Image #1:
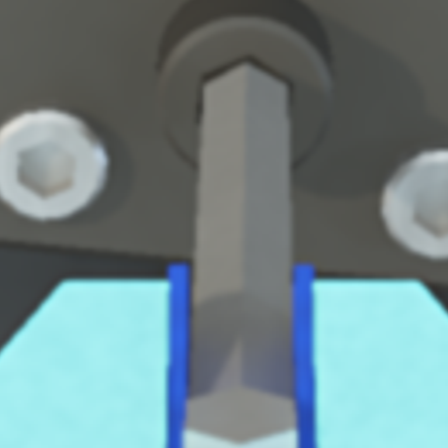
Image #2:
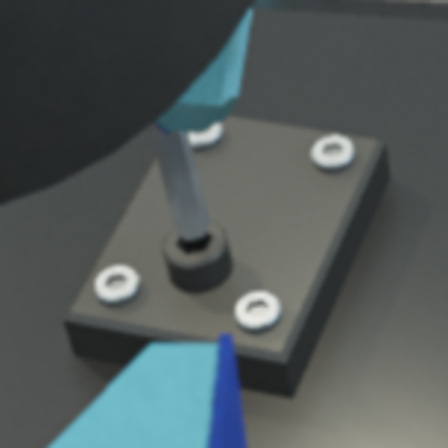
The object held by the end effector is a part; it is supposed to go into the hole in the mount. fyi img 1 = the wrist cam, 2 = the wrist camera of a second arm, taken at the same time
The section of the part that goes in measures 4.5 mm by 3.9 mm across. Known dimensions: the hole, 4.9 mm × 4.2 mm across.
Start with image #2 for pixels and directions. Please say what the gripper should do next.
Twist the part 6.2° clockwise, as seen from its rear end. Then slide it straight in.
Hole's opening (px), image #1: (244, 103)
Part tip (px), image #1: (245, 106)
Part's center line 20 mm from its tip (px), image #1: (243, 292)
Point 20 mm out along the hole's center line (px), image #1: (245, 285)
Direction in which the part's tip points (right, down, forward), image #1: [0.01, -0.27, 0.96]
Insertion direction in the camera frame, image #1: [0.00, -0.27, 0.96]
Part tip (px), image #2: (193, 229)
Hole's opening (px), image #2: (194, 240)
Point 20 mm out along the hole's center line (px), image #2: (167, 127)
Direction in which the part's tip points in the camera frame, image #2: [0.08, 0.75, 0.66]
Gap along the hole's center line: 1.6 mm
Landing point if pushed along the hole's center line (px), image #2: (195, 237)
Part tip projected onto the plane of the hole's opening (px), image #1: (245, 93)
